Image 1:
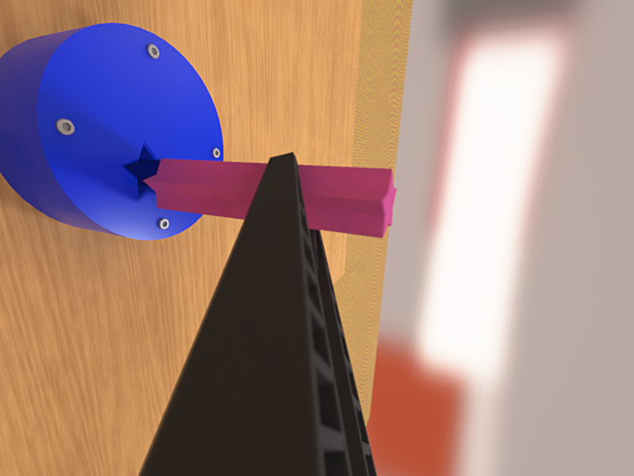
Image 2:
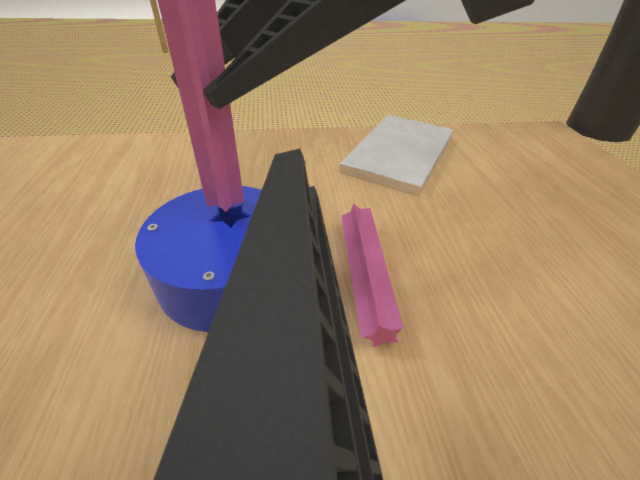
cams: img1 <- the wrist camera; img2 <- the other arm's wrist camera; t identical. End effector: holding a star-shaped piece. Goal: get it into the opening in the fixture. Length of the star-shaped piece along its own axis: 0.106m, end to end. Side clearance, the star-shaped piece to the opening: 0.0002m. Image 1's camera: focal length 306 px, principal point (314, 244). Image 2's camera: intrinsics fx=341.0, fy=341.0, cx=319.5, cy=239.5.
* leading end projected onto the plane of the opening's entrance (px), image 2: (227, 209)
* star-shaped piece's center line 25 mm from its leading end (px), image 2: (218, 165)
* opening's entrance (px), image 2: (230, 214)

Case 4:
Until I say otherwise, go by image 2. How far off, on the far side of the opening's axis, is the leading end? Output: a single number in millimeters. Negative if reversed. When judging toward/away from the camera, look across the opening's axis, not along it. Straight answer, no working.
5.8
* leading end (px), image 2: (225, 200)
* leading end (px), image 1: (165, 184)
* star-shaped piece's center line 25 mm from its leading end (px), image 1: (206, 188)

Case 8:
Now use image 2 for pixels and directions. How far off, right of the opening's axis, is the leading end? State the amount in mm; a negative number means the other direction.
-1.2

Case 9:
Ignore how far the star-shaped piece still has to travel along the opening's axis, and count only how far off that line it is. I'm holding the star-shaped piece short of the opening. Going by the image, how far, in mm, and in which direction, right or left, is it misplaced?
1.2 mm, left
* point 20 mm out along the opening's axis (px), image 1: (181, 174)
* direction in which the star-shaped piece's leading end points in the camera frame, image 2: [-0.03, 0.73, 0.68]
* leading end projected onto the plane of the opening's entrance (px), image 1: (155, 183)
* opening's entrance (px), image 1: (150, 172)
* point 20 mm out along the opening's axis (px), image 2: (225, 187)

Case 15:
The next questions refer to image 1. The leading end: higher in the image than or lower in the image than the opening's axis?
lower

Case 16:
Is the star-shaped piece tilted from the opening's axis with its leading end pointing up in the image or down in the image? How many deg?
0 degrees
